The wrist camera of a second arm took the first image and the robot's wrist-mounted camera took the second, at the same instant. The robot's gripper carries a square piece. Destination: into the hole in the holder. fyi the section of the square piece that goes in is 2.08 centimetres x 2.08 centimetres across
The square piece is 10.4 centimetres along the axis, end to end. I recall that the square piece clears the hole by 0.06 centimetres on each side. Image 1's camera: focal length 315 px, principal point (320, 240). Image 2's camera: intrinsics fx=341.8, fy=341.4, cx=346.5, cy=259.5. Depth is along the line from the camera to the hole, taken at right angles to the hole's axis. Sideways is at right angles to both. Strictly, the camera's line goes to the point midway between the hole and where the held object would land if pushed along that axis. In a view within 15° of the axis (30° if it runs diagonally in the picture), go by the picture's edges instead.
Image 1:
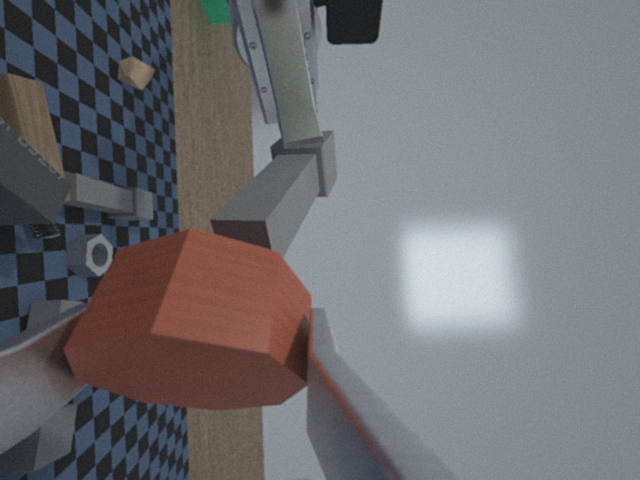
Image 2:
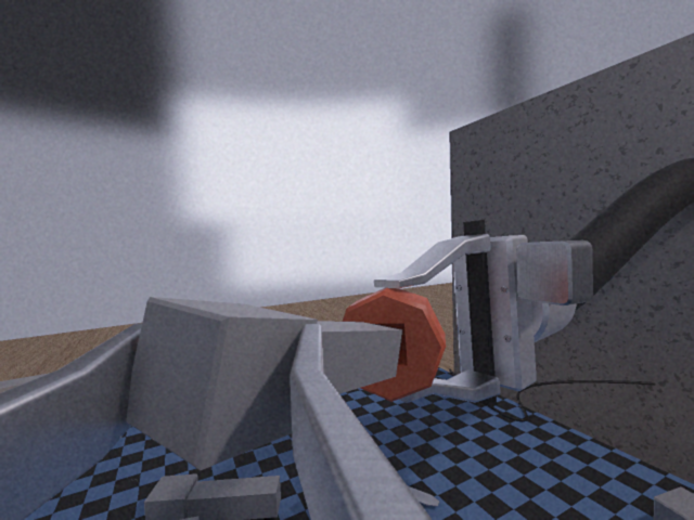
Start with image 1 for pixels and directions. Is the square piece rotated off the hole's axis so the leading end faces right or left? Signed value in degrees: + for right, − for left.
-16.8

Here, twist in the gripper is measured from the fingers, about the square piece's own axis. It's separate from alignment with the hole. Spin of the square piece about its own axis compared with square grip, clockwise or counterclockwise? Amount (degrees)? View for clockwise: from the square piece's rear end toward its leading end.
clockwise, 10.3 degrees
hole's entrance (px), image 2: (384, 344)
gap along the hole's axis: 18 mm
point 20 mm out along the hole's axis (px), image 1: (235, 241)
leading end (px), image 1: (243, 245)
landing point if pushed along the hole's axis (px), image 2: (384, 338)
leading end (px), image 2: (378, 348)
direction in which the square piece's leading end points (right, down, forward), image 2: [0.51, 0.17, 0.84]
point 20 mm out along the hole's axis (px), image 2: (378, 356)
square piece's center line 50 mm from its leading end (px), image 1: (286, 189)
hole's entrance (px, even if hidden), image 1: (223, 289)

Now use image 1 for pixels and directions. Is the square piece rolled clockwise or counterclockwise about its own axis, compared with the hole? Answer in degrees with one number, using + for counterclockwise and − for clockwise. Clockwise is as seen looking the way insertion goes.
-9.6
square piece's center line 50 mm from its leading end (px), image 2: (315, 355)
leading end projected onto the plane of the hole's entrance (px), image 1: (234, 289)

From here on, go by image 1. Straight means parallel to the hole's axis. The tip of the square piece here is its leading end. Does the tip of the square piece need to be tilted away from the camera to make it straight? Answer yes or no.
yes

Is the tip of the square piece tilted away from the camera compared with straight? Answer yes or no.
no

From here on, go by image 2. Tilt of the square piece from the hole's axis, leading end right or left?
right

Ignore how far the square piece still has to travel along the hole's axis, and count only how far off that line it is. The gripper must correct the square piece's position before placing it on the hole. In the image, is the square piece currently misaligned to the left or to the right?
To the left
